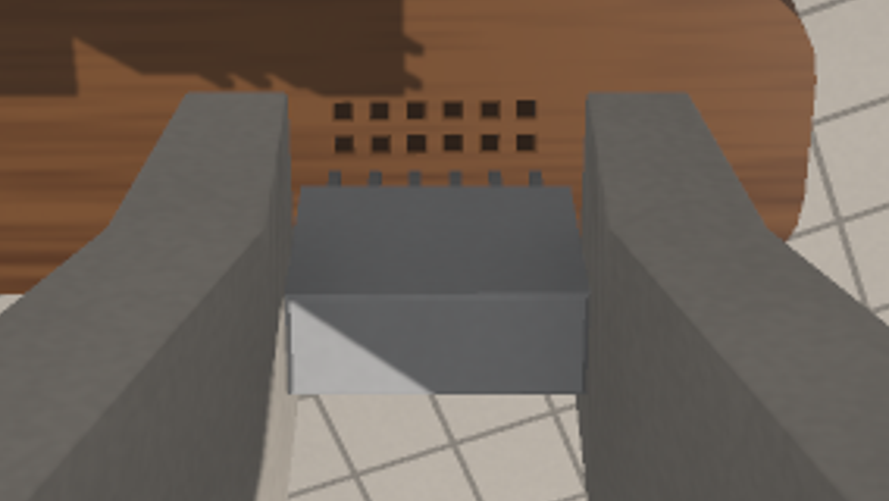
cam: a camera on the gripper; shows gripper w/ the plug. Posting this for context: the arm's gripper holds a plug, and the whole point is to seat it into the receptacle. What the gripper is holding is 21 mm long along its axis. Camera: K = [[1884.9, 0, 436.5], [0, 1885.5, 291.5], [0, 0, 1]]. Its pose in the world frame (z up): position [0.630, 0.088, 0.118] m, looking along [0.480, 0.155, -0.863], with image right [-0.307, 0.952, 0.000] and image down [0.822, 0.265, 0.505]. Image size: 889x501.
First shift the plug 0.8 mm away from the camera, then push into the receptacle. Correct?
Not yet. Tilt the plug's back end 5° away from the camera, pivoting on its leading end. Then make that move, and guide it straight in.
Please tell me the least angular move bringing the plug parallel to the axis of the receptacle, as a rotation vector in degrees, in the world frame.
[-1, 5, 0]
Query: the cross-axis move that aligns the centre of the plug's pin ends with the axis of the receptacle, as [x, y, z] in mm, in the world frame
[0.7, 0.2, 0.0]
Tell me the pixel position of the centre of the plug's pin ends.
(435, 195)
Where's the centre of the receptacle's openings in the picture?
(434, 127)
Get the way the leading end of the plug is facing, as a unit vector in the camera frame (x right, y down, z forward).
[-0.01, -0.43, 0.90]
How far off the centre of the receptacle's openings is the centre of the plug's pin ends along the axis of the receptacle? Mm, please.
11.6 mm
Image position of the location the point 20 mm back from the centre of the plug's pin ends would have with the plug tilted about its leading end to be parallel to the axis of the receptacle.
(434, 363)
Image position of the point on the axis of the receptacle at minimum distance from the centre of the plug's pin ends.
(433, 205)
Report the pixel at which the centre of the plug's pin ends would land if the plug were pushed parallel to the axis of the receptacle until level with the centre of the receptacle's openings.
(435, 117)
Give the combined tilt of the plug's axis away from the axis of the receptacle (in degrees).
5°
